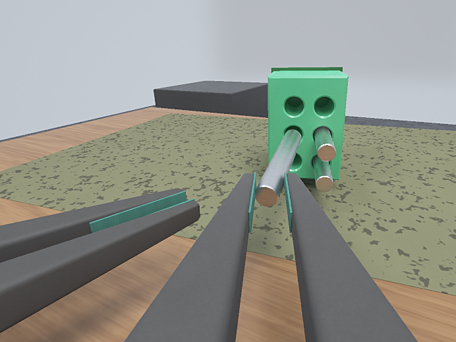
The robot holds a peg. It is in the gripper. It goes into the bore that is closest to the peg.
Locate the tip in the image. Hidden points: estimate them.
(293, 137)
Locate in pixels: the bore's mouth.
(293, 135)
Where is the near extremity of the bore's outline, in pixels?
(294, 126)
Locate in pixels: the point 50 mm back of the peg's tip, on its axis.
(277, 170)
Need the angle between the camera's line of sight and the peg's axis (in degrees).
24°
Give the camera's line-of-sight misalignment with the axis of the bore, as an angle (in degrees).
17°
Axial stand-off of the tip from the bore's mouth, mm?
Unclear from this far: about 11 to 34 mm. A closer look would help.
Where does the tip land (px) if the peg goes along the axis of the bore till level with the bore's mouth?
(293, 129)
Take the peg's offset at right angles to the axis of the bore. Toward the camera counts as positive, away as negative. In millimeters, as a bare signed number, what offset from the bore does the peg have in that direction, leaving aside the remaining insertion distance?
5
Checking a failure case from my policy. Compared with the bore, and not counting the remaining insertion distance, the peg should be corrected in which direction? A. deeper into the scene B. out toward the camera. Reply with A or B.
A
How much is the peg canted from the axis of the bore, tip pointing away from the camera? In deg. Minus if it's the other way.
-6
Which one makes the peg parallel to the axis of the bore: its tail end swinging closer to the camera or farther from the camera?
closer
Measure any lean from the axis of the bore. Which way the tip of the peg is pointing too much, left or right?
It points too much to the right.
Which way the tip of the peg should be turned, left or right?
It should be turned to the left.
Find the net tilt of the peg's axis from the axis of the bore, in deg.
10°
